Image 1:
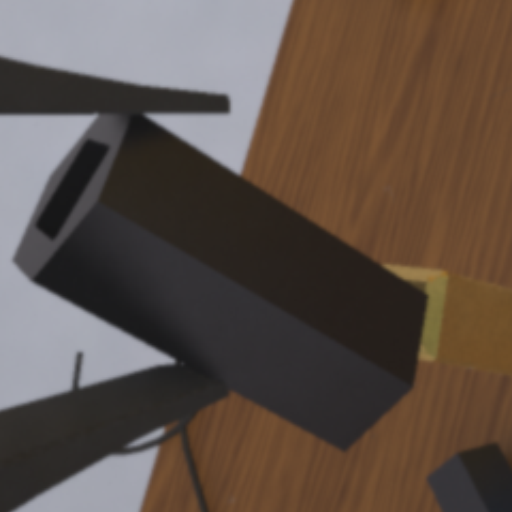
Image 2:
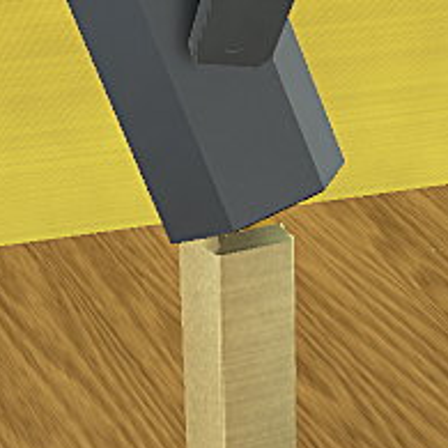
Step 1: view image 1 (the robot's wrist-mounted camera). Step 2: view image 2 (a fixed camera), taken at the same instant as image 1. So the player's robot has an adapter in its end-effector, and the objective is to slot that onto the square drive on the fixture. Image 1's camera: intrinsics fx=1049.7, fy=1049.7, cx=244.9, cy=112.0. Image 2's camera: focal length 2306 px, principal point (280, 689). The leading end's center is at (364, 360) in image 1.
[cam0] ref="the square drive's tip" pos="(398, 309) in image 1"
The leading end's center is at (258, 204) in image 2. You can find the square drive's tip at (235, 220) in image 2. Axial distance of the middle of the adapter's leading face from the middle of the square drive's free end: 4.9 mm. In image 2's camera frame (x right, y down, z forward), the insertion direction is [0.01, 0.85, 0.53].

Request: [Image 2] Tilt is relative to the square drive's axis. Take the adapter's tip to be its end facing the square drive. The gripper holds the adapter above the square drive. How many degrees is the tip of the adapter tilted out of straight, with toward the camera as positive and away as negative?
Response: +8.7°
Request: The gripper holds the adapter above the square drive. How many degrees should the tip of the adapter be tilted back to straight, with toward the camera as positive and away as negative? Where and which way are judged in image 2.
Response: -8.7°
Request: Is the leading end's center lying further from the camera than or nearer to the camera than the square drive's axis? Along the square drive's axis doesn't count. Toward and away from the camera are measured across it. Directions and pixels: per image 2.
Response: Nearer
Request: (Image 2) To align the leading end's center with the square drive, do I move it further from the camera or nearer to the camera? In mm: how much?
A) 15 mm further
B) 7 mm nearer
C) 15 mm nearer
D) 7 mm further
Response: D
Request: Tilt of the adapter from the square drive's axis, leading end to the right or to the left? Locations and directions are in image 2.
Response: Right
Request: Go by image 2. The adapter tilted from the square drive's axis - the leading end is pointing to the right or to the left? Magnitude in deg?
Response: Right, 21.2°
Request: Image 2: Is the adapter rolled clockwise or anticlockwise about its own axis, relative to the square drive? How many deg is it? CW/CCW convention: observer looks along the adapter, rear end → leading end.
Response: Clockwise, 12.0°
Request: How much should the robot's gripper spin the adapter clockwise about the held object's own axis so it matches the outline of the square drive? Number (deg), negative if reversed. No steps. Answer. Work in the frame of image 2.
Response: -12.0
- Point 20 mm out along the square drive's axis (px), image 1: (300, 287)
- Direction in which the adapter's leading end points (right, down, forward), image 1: [0.79, 0.52, 0.34]
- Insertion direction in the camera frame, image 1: [0.73, 0.26, 0.63]
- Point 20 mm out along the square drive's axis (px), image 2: (232, 80)
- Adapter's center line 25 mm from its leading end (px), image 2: (188, 31)
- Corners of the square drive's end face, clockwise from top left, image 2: (185, 215), (250, 202), (286, 224), (220, 238)
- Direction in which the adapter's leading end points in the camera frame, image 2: [0.38, 0.85, 0.37]
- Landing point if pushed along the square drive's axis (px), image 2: (259, 237)
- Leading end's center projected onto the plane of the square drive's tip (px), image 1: (387, 363)
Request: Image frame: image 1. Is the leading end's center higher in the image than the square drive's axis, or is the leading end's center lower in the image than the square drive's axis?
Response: Lower
